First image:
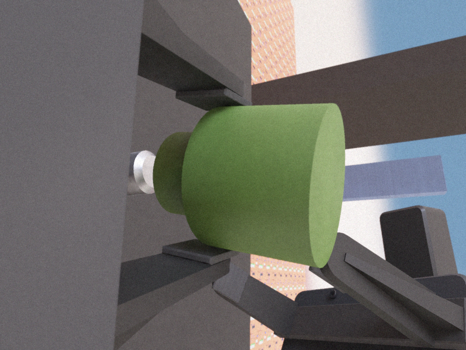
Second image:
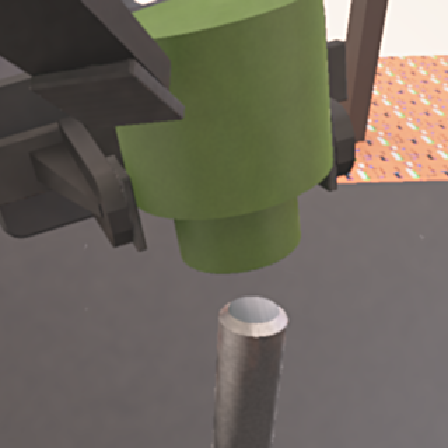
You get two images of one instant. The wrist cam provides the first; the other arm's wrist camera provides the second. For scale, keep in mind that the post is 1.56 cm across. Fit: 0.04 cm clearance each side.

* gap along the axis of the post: 14.4 mm
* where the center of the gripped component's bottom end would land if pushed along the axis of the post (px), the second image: [236, 300]
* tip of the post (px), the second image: [253, 309]
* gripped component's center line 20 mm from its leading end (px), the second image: [226, 156]
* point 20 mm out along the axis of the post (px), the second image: [260, 228]

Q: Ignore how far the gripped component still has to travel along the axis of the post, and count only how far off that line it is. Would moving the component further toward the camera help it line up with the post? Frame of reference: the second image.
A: Yes

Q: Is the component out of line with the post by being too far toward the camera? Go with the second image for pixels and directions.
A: No
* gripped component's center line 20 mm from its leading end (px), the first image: [234, 177]
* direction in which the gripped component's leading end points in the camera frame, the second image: [0.22, 0.80, 0.56]
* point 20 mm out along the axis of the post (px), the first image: [202, 164]
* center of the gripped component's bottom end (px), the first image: [179, 172]
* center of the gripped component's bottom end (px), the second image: [239, 244]
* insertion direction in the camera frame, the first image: [-0.91, 0.11, 0.40]
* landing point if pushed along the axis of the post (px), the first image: [144, 177]
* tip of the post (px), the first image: [153, 171]

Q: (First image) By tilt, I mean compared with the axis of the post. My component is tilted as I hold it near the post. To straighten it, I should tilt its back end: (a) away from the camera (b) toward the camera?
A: a

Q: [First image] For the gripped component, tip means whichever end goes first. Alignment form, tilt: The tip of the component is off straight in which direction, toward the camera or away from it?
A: The tip is off straight by 5° away from the camera.
